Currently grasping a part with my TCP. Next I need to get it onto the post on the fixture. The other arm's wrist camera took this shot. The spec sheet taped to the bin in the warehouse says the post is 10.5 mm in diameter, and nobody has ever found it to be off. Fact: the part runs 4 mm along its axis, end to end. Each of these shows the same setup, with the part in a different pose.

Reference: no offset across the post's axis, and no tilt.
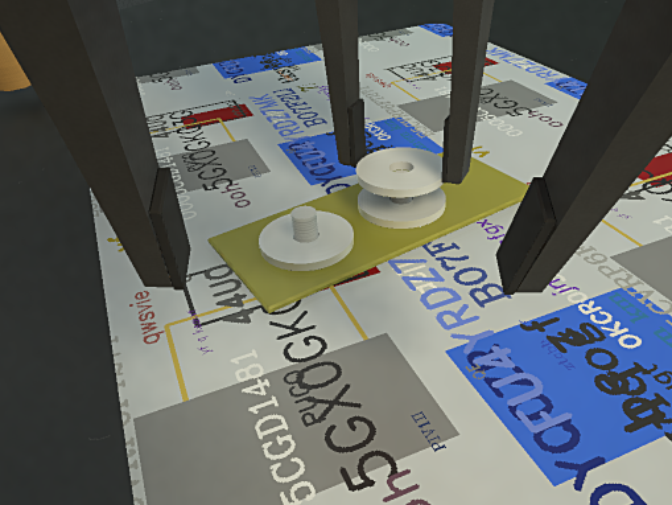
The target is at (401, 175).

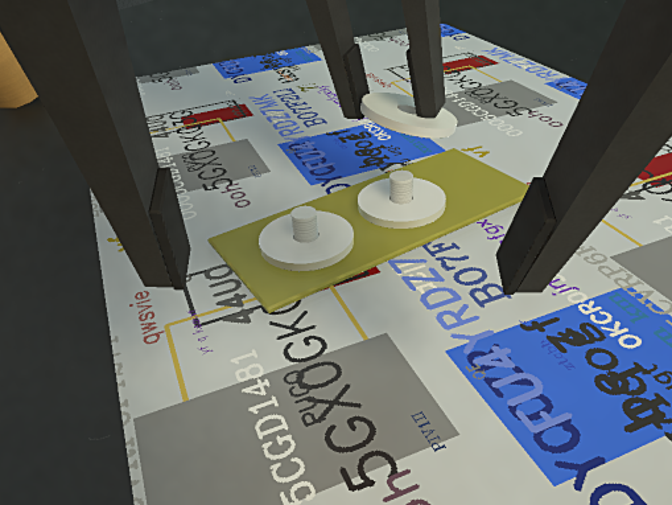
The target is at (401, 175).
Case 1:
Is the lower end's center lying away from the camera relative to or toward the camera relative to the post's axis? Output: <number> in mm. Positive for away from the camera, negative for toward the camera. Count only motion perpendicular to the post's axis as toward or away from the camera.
-2.7
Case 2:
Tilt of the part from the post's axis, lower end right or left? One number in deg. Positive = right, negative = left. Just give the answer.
-15
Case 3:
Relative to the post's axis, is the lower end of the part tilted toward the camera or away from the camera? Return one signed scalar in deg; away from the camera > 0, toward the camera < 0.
-5

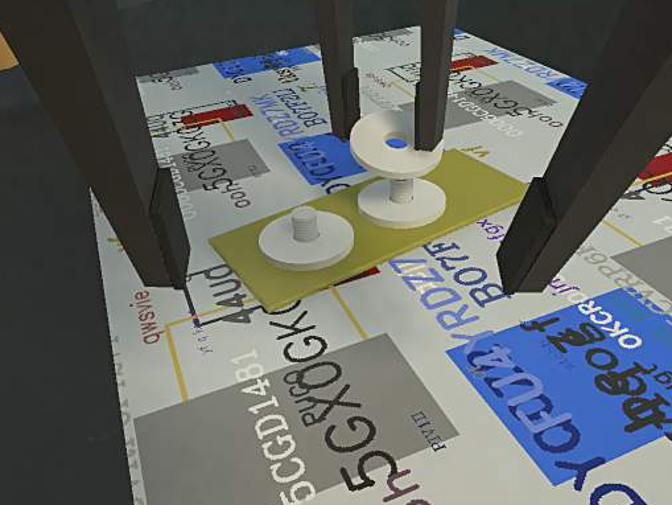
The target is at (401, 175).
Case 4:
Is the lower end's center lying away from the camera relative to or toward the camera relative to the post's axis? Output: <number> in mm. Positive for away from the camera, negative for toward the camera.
+0.2
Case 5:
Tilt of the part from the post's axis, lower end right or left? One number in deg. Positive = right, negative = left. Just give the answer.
-7
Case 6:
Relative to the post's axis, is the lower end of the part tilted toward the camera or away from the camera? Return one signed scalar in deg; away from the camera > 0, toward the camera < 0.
+16

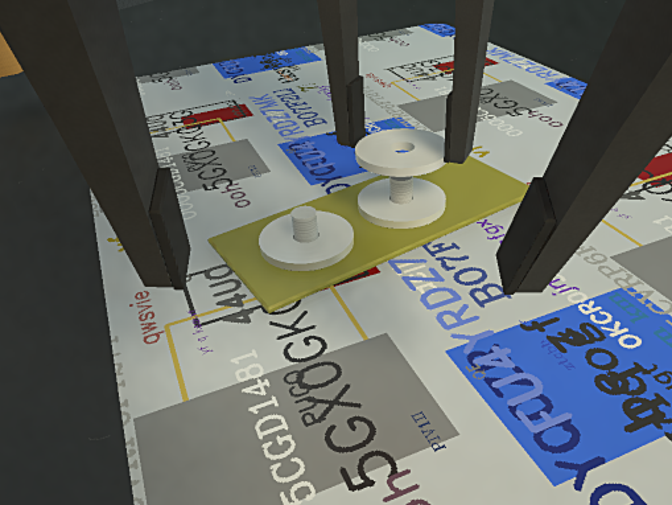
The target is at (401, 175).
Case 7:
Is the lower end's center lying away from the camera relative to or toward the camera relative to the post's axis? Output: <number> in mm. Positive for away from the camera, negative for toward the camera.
-2.9
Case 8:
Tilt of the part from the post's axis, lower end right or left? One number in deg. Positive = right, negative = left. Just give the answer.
0
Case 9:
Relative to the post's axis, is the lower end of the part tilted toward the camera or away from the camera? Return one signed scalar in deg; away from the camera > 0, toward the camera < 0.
-1

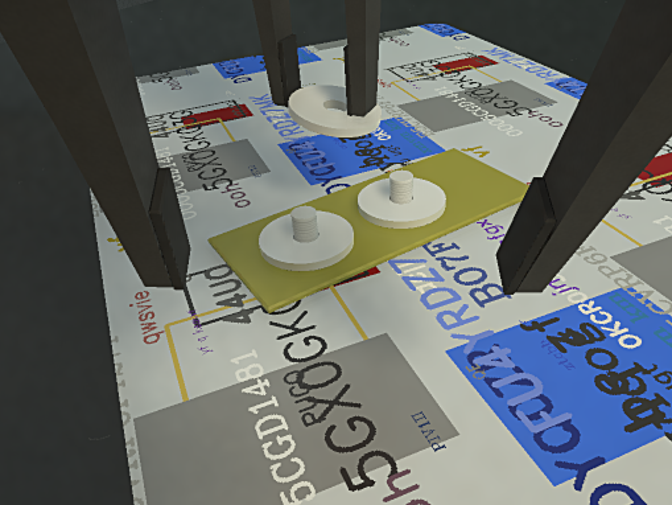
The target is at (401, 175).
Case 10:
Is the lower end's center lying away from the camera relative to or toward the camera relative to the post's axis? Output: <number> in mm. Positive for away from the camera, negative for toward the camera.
+7.8
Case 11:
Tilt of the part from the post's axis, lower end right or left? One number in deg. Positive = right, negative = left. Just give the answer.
-11
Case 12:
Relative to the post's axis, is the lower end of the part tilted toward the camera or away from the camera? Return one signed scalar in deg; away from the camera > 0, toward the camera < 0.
+4

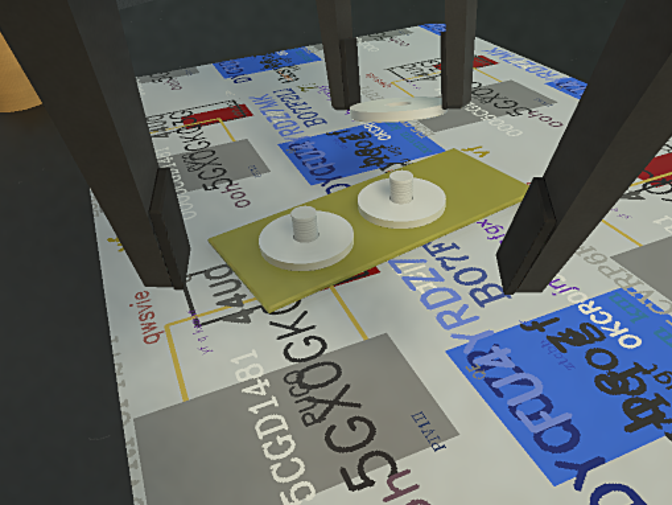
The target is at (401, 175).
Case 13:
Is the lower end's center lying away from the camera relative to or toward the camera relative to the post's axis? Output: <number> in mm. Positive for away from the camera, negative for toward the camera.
-1.6
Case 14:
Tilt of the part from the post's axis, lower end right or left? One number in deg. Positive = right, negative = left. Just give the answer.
+2
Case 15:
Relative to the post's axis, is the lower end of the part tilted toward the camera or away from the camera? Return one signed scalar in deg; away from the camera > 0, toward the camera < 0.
-14

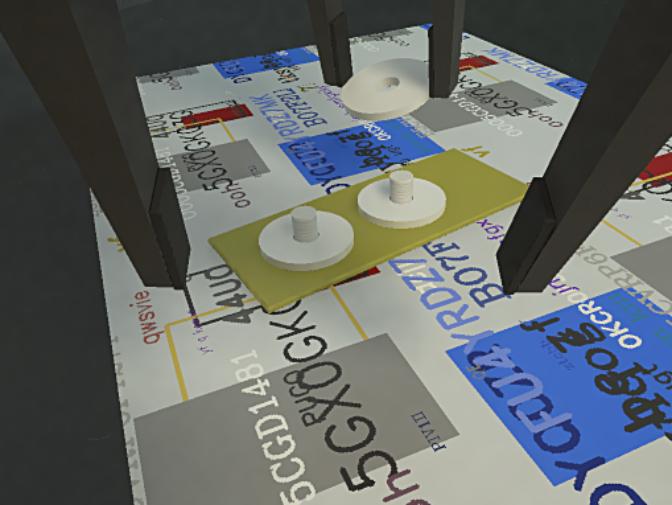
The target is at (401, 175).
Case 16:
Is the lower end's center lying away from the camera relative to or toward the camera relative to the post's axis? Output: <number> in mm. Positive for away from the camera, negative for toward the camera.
+11.2
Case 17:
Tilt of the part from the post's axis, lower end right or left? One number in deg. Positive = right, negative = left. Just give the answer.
+11
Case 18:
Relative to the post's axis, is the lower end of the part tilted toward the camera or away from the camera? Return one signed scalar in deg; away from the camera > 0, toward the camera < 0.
+12
